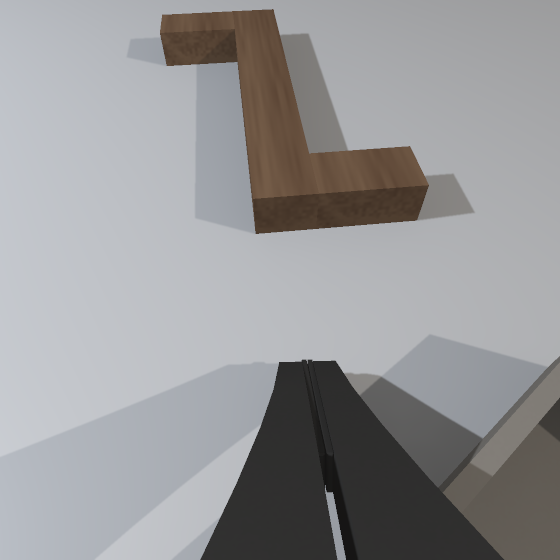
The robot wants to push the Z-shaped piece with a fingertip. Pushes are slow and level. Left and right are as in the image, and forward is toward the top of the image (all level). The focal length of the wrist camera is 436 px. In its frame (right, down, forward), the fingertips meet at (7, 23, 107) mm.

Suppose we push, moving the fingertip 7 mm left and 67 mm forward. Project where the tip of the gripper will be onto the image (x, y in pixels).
(279, 190)

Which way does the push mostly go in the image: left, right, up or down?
up

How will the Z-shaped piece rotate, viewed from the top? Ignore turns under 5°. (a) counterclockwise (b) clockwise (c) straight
c

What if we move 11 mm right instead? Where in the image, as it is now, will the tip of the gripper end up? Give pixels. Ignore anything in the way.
(352, 373)
